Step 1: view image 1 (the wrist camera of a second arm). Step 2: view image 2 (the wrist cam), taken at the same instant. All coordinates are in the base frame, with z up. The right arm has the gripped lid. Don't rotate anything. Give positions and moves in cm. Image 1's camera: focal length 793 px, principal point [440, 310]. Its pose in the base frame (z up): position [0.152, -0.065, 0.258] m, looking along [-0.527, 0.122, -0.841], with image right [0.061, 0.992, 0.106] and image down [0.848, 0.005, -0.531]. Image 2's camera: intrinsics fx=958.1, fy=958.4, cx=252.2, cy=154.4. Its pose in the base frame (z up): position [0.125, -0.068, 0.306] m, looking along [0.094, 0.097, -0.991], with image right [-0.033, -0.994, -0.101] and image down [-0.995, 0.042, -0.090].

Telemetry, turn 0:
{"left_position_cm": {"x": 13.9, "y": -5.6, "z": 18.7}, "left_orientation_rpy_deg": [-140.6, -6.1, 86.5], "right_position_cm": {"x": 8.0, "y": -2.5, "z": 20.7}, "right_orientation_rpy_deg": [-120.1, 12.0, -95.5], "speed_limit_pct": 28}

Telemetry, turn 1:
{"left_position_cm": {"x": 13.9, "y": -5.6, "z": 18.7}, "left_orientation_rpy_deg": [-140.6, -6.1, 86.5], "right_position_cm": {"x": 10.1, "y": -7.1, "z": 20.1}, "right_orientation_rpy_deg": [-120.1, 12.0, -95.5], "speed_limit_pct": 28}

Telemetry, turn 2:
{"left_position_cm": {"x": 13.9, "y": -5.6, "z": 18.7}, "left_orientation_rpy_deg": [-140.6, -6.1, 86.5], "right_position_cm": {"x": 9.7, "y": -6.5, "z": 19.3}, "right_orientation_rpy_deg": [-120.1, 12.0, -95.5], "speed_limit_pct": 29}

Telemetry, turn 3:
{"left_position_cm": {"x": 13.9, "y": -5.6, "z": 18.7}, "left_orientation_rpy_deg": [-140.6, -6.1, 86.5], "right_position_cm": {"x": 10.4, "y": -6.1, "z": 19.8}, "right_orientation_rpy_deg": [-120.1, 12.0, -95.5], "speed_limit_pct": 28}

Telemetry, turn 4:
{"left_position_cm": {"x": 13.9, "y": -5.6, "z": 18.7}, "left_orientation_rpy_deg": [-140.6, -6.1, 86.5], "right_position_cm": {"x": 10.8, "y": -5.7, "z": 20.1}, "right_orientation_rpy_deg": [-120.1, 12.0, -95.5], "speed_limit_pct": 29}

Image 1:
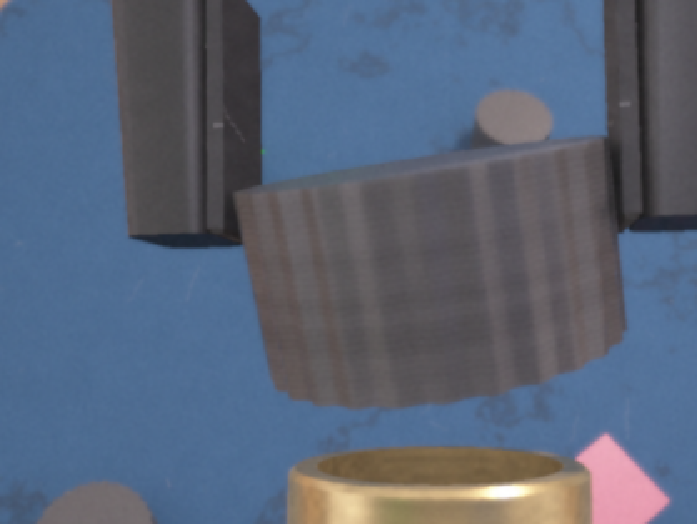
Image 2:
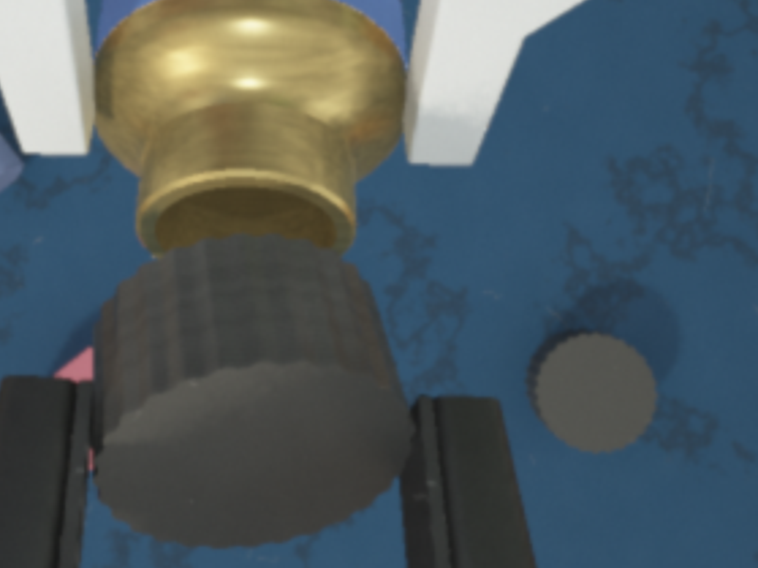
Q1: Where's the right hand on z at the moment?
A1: 20.1 cm
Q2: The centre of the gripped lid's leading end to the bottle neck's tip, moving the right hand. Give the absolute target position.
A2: {"x": 12.0, "y": -5.8, "z": 20.0}
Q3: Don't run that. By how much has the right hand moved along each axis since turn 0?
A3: {"x": 2.8, "y": -3.2, "z": -0.6}
